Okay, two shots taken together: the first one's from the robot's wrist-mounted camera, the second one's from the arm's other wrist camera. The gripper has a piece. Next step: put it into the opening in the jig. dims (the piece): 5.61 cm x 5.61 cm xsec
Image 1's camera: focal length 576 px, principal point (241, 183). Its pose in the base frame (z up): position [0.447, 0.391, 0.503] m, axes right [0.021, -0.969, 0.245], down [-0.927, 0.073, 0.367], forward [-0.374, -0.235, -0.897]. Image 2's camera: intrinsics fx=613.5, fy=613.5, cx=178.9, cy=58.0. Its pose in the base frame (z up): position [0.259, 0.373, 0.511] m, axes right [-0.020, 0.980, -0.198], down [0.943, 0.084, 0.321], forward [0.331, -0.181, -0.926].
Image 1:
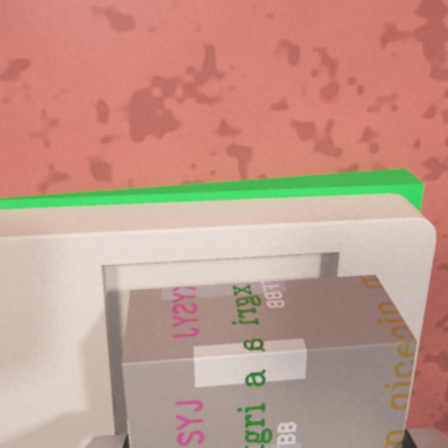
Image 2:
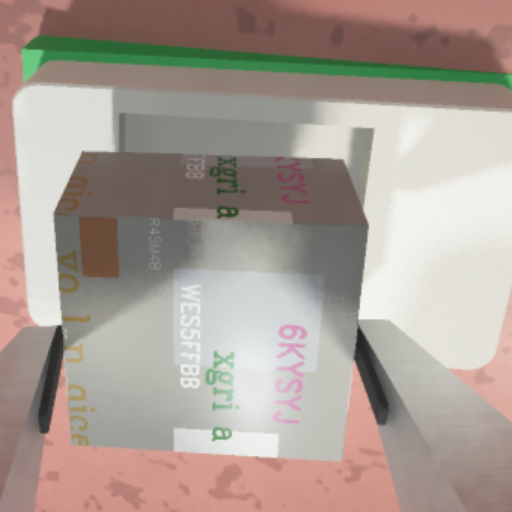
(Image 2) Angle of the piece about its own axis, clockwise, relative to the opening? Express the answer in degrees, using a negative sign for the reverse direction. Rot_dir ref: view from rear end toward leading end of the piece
-1

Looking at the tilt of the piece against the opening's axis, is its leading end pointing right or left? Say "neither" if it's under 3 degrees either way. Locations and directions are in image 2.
neither

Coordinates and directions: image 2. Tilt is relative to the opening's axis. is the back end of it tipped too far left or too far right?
right

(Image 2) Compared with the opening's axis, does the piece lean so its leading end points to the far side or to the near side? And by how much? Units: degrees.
far side, 1 degree

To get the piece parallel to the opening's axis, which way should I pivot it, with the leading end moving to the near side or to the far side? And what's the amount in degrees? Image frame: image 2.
near side, 1 degree

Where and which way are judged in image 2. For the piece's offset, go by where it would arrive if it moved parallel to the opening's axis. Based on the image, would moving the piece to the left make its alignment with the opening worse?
Yes

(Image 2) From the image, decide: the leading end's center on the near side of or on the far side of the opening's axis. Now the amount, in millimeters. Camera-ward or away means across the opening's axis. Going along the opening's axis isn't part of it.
far side, 1.8 mm

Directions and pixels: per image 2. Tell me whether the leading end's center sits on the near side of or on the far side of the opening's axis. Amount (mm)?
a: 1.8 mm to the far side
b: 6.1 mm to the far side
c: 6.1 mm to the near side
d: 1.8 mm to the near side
a

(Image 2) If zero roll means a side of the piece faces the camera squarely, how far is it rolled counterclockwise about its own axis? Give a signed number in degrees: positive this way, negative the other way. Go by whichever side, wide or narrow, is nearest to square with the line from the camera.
+1
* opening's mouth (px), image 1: (223, 356)
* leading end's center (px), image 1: (254, 379)
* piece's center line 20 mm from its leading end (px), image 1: (267, 444)
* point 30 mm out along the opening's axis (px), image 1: (239, 445)
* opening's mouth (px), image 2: (237, 228)
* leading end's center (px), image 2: (209, 263)
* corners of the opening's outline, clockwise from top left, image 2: (118, 112), (374, 128), (346, 334), (121, 314)
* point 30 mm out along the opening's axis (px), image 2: (235, 316)
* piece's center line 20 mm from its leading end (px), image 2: (207, 327)
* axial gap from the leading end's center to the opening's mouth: 11.8 mm
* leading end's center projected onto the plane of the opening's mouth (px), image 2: (211, 232)
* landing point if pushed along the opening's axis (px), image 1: (246, 348)

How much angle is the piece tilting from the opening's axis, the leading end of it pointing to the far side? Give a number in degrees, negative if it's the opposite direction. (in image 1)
0
